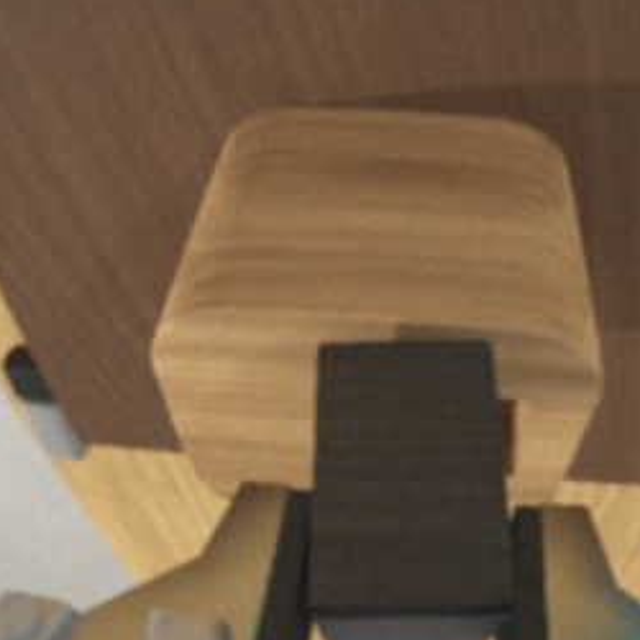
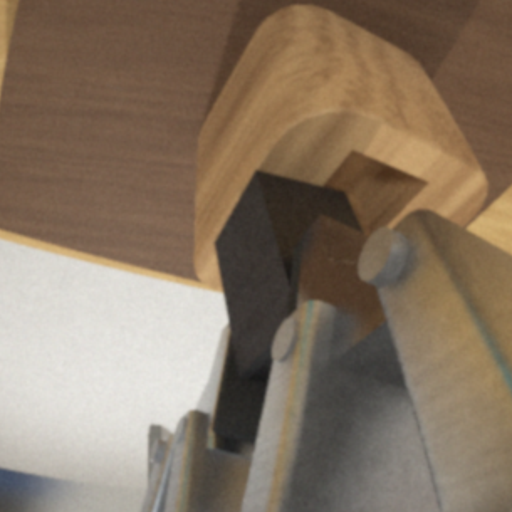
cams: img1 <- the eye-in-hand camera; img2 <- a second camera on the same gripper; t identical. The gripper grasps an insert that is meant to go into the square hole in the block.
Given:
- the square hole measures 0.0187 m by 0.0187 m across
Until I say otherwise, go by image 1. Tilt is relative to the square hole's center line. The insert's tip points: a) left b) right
a
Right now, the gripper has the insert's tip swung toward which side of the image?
Left
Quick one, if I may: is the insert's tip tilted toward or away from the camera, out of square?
Toward
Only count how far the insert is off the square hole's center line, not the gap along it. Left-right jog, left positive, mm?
-6.9 mm
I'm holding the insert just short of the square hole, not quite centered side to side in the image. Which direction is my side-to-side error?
Leftward.
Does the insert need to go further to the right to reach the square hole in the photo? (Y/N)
Y
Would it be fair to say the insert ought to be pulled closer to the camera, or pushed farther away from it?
pushed
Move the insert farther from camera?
Yes
